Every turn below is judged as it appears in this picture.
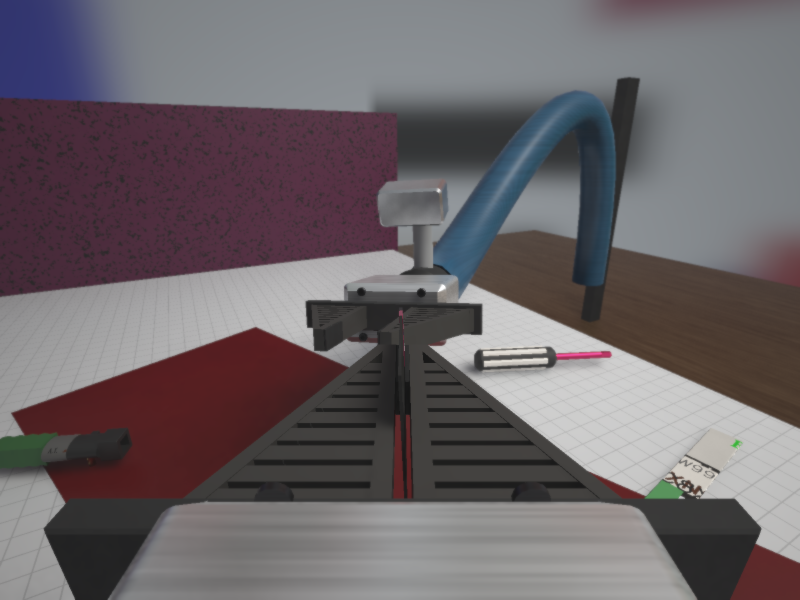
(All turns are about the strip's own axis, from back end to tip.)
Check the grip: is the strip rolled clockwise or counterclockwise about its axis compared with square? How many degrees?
counterclockwise, 3°
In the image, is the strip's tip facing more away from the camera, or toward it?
away
